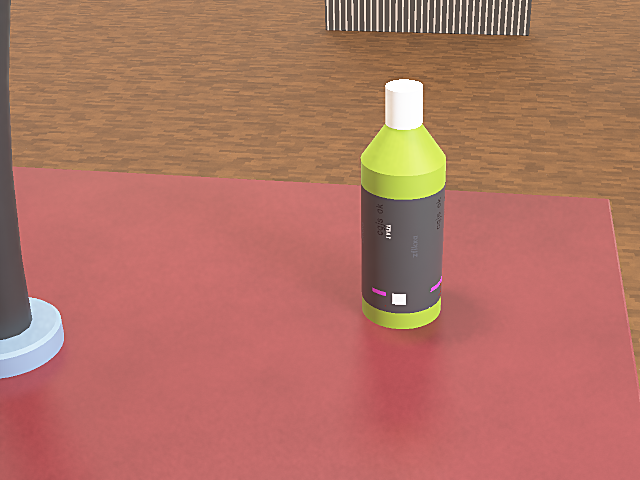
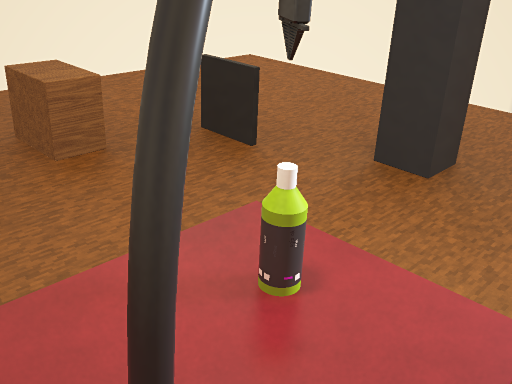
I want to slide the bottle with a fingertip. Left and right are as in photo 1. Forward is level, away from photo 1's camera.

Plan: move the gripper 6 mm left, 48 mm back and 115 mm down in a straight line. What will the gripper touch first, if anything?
Nothing
